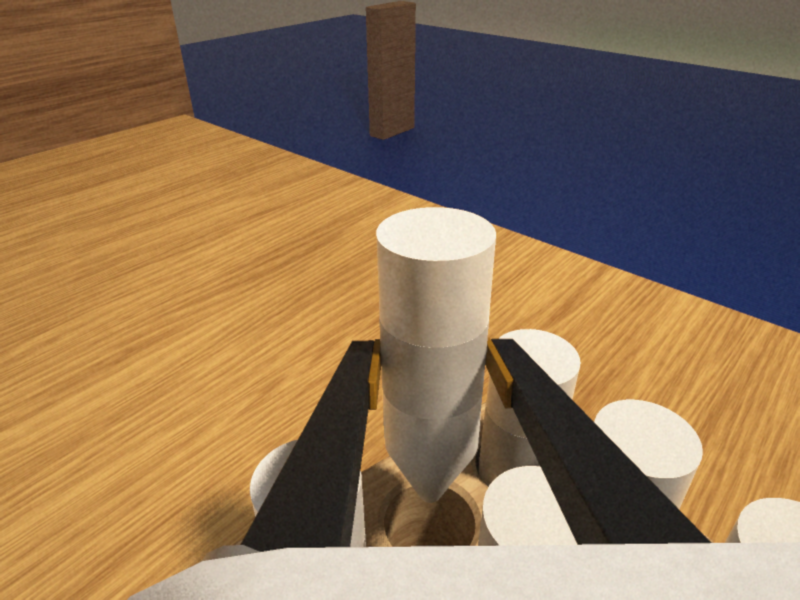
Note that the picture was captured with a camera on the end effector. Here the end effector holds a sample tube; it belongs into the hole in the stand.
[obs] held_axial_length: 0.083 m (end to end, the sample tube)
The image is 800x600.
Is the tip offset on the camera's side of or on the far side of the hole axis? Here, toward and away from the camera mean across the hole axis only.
camera's side
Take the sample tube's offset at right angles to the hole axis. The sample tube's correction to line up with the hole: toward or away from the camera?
Away
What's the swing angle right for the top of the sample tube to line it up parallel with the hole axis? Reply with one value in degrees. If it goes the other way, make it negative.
1
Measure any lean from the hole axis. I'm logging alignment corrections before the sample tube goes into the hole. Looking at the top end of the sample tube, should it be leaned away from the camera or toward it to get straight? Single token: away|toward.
toward
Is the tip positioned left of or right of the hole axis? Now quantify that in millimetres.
0 mm
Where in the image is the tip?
(429, 493)
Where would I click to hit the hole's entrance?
(429, 518)
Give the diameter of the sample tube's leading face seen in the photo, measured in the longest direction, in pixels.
22
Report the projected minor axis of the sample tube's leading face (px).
18
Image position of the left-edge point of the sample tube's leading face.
(419, 493)
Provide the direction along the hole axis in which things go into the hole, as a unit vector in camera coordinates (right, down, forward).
[0.00, 0.82, 0.57]
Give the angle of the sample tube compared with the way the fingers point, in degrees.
69
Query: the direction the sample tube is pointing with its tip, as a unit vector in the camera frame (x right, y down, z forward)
[0.01, 0.84, 0.54]
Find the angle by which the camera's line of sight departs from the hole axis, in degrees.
34
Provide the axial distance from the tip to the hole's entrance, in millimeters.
13
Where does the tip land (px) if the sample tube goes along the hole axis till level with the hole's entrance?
(428, 522)
